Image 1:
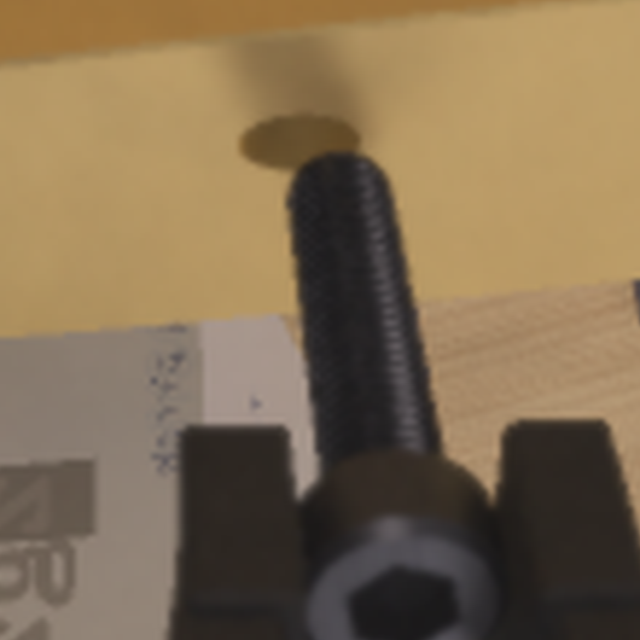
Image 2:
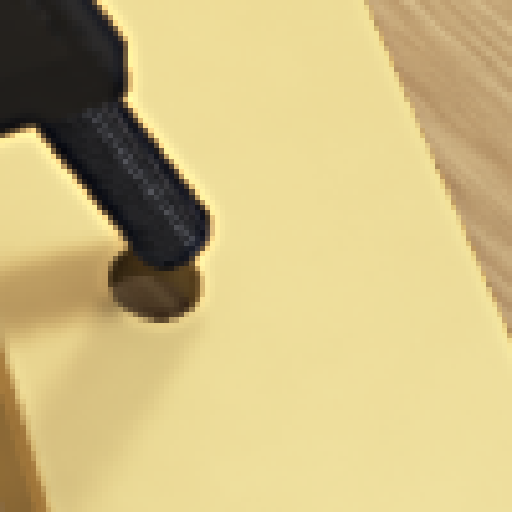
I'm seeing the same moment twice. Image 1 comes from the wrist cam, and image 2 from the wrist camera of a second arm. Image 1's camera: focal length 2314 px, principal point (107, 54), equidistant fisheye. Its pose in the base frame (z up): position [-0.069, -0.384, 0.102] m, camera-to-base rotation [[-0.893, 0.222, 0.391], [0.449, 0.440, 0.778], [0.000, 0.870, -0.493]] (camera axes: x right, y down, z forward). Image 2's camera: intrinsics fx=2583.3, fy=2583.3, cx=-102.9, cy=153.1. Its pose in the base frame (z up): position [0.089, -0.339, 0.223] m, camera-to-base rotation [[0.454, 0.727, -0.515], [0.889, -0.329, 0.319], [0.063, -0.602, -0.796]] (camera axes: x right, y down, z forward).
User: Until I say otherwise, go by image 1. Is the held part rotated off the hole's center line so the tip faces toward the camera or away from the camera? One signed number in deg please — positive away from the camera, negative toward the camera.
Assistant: +32
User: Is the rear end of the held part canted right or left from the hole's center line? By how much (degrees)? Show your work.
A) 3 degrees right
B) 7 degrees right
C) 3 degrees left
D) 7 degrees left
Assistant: Tip at (338, 194)
30 mm back along its center line: (379, 454)
If it were straight, that would be at (357, 596)
The difference has a component of 25.1 px right
At about 15.61 px/mm, that's 25.1 / 15.61 = 1.6 mm
Its rear end leans asin(1.6 / 30) = 3° that way, so its tip points left
So: A
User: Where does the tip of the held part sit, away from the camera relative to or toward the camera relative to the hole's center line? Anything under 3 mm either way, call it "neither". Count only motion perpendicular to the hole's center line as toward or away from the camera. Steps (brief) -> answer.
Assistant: Image 1: tip at (338, 194), hole at (299, 143)
Image 2: tip at (175, 236), hole at (155, 281)
Let g be the gap along the axis, d the offset away from image 1's camera, and s the offset to the right in image 1
s ≈ 2.7 mm
In image 1 it looks 3.8 mm out along the axis: 0.89 g + 0.46 d = 3.8
In image 2 it looks 0.8 mm across the axis (right is positive): 0.93 d - 0.36 s = 0.8
Solving: g = 3.3 mm, d = 1.9 mm
So: neither
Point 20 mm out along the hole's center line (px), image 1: (310, 403)
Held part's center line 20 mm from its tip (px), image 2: (84, 119)
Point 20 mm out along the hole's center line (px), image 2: (188, 151)
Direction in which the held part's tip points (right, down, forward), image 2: [0.47, 0.53, 0.70]
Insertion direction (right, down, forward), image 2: [-0.06, 0.60, 0.80]
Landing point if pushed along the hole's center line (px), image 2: (170, 256)
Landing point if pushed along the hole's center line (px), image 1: (336, 153)
